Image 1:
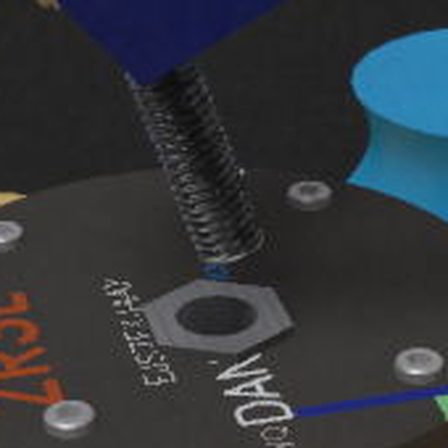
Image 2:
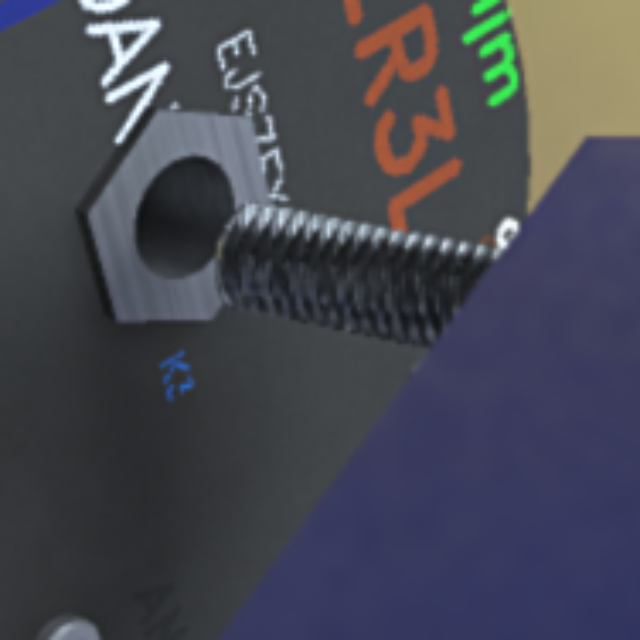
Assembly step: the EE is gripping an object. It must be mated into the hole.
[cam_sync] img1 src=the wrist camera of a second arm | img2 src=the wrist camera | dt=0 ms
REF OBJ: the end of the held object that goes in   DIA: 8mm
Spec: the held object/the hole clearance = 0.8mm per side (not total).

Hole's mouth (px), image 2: (185, 217)
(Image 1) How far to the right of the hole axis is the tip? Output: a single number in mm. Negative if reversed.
2.0
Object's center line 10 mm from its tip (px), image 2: (364, 279)
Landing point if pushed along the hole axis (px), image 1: (234, 315)
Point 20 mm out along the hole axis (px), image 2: (370, 286)
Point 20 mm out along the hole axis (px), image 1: (212, 157)
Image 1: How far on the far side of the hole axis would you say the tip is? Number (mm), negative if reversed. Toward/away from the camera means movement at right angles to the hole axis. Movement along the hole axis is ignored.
0.0
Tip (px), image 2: (241, 254)
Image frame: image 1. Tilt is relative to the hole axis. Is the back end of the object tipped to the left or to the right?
left
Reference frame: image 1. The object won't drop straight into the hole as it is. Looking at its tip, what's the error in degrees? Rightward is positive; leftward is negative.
+18°
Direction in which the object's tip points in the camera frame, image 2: [-0.93, -0.16, 0.34]
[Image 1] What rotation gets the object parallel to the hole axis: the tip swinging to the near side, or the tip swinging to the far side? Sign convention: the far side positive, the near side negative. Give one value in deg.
1
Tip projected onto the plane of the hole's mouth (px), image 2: (163, 224)
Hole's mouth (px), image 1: (216, 315)
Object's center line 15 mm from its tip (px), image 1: (186, 132)
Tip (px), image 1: (232, 248)
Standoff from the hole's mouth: 8.7 mm
